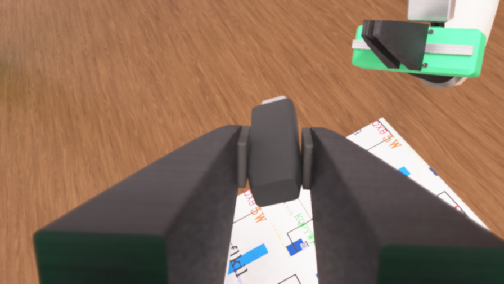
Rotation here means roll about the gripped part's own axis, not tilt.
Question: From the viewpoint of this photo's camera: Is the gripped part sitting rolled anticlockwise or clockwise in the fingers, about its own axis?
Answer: anticlockwise
